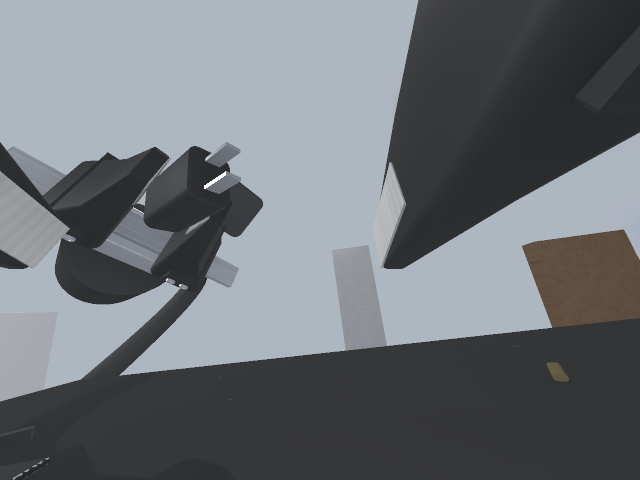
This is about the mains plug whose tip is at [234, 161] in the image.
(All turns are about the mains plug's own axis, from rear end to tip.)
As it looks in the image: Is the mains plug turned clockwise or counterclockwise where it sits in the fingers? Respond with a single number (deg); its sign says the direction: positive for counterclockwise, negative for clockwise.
+24.6

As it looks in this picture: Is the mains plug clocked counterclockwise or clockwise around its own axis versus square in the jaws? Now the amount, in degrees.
24.6° counterclockwise
